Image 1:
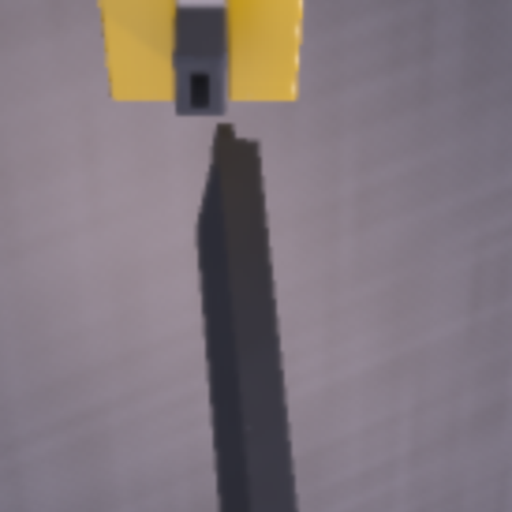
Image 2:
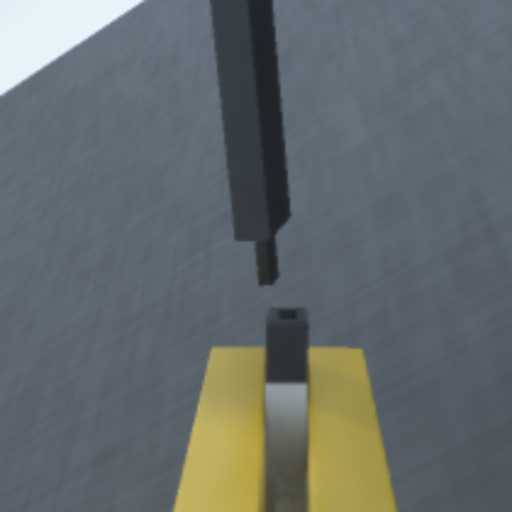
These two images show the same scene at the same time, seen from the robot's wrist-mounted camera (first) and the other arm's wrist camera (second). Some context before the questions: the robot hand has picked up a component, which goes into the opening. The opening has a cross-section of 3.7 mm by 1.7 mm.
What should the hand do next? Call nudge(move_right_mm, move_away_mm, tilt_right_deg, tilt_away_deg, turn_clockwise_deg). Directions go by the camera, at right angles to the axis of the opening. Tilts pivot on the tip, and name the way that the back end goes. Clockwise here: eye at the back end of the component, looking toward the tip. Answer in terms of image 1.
nudge(-2.1, -2.6, -5, 1, -11)
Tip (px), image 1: (221, 138)
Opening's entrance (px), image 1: (199, 90)
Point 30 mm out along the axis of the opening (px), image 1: (186, 377)
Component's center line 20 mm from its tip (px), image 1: (239, 323)
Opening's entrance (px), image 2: (287, 314)
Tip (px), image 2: (268, 281)
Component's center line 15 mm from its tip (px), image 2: (254, 129)
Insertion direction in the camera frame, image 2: [0.00, 0.92, 0.40]
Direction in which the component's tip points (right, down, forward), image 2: [0.09, 0.91, 0.40]
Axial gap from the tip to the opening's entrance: 2.6 mm
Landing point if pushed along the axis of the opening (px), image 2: (268, 306)
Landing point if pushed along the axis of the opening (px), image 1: (222, 115)

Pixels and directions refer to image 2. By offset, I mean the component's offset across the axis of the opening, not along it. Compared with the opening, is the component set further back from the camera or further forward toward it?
Further back
